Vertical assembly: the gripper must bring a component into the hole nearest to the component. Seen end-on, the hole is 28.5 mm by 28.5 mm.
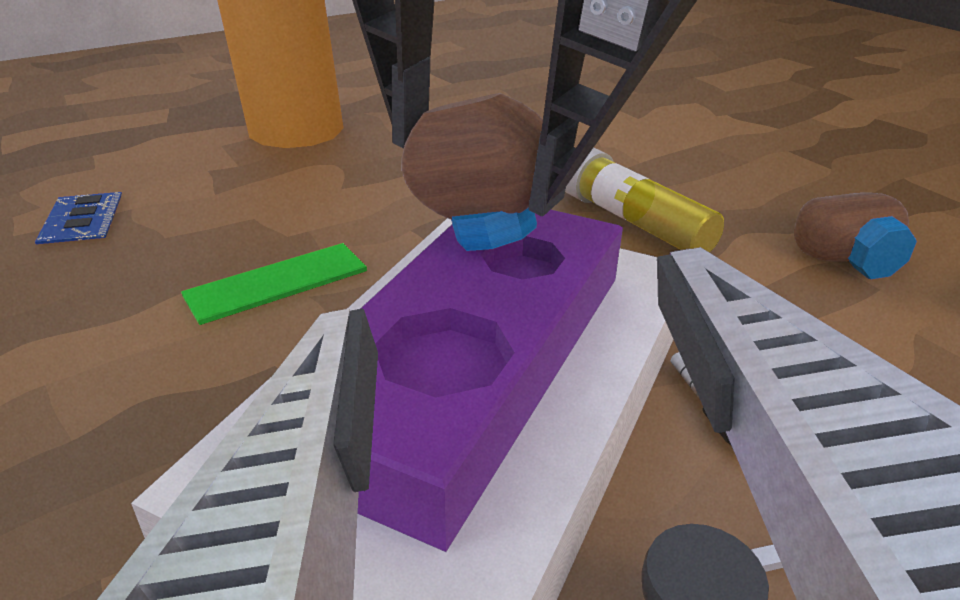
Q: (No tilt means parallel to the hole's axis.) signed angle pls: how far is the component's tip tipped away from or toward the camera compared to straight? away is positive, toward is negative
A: -13°

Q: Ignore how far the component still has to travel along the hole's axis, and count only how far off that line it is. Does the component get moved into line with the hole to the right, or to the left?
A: right

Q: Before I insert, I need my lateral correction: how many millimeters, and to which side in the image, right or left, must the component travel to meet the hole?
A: 9 mm, right

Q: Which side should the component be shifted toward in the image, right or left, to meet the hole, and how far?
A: Right, 9 mm

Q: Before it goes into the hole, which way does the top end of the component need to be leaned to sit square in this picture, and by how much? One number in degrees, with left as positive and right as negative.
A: -16°

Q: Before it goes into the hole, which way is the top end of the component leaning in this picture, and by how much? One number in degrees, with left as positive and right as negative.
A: 16°

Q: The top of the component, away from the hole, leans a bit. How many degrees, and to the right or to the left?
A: 16° to the left

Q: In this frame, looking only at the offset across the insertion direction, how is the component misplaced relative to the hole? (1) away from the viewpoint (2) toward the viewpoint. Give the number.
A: 1

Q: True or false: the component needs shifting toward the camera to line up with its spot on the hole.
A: True
